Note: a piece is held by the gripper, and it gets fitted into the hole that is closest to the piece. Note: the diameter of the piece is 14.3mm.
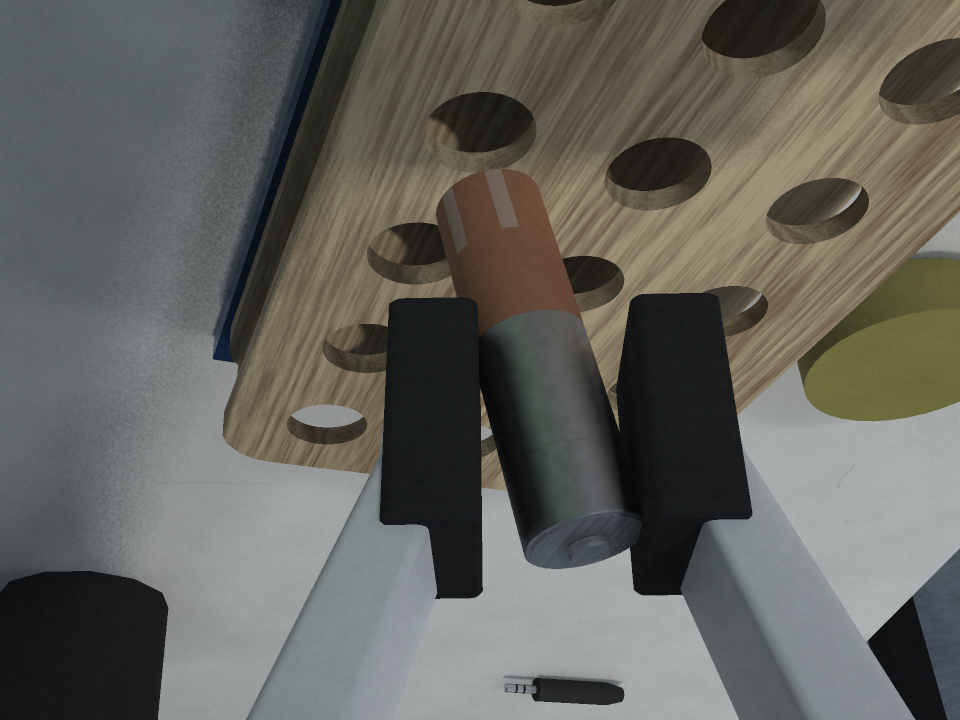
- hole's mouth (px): [480, 134]
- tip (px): [487, 204]
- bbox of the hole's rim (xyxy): [423, 92, 536, 172]
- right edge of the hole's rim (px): [536, 129]
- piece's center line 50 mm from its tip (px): [588, 543]
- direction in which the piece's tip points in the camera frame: [-0.22, -0.82, 0.53]
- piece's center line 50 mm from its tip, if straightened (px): [515, 551]
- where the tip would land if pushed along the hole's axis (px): [482, 135]

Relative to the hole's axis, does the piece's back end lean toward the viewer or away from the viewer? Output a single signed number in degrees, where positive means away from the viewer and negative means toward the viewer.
+1

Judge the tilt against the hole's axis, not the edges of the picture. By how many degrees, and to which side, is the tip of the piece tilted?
9° to the left

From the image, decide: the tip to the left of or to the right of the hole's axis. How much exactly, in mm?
right, 0.3 mm
